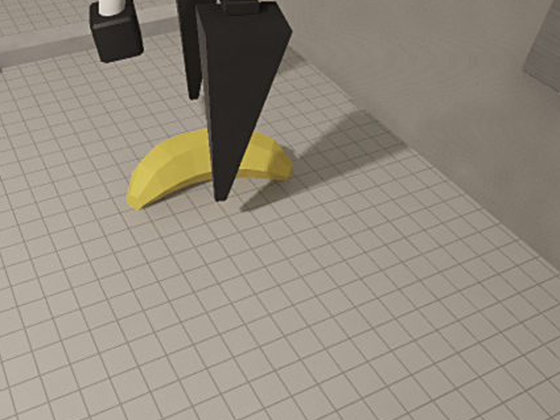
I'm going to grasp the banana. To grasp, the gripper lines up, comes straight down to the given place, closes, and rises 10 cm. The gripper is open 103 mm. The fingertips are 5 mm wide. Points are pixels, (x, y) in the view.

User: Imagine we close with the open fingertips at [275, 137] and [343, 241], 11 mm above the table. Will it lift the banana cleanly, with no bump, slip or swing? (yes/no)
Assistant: no
